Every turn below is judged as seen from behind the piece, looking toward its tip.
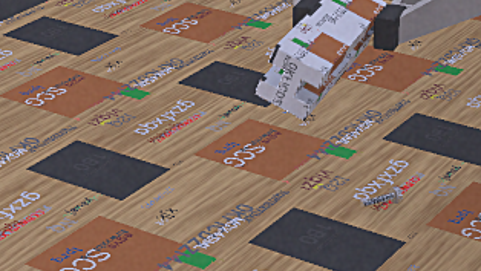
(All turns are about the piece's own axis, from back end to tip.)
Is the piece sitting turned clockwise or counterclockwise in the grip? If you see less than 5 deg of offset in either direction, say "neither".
counterclockwise

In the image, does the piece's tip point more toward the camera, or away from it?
toward
